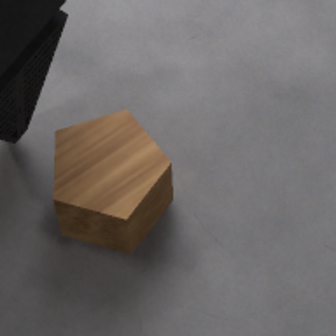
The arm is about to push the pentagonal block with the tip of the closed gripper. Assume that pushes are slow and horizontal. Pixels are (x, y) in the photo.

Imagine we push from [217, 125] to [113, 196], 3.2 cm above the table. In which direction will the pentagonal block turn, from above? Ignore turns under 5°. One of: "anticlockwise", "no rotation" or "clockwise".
clockwise
